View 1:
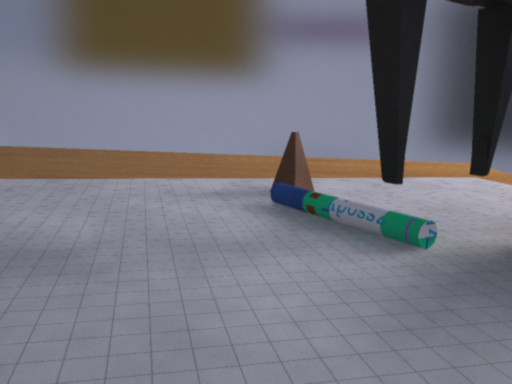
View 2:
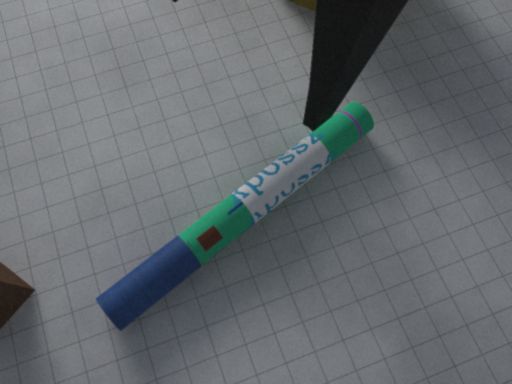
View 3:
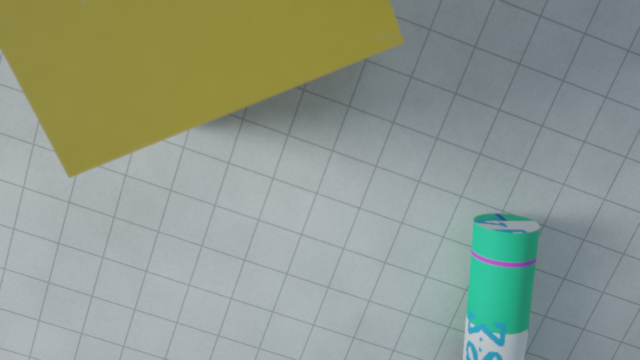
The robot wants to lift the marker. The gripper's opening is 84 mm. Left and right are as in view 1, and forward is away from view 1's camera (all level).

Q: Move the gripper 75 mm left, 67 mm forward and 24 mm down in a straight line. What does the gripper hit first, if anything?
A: Nothing
